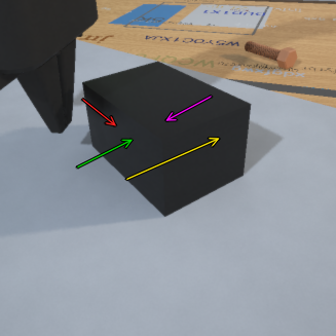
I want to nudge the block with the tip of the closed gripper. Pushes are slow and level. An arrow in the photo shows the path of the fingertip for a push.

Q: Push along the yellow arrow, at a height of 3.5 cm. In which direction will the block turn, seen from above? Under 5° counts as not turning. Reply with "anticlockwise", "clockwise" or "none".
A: anticlockwise
